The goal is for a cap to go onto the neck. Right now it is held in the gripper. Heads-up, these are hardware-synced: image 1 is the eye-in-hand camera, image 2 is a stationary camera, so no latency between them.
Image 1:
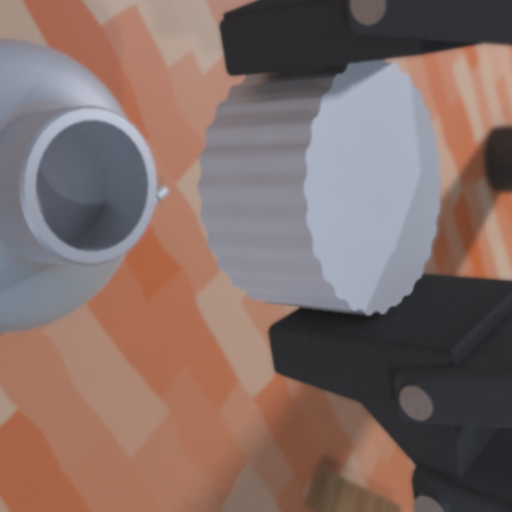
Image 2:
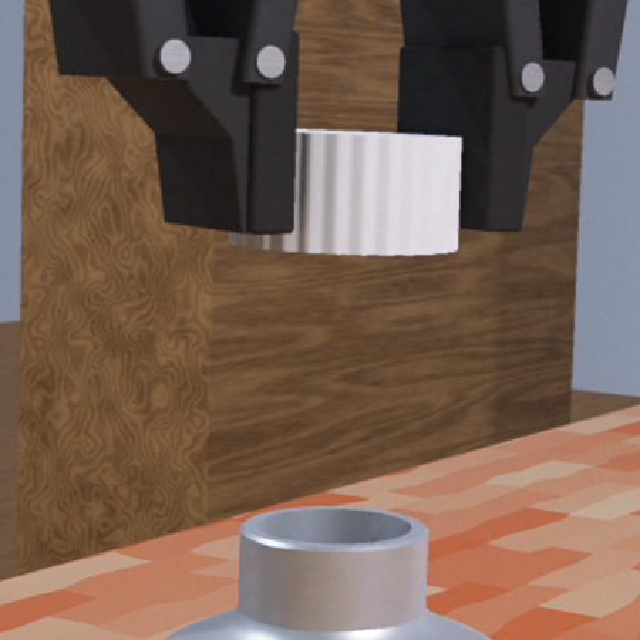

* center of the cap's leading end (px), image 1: (283, 185)
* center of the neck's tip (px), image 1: (96, 185)
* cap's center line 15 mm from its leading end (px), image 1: (366, 185)
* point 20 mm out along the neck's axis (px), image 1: (170, 185)
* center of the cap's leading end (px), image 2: (344, 245)
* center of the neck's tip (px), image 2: (334, 525)
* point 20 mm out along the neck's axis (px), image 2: (338, 402)
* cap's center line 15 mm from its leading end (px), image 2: (346, 149)
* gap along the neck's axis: 45 mm
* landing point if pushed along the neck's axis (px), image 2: (335, 525)
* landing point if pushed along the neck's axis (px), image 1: (96, 185)

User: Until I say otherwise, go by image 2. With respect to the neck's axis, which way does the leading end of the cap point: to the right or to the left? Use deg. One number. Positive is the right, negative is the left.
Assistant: 0
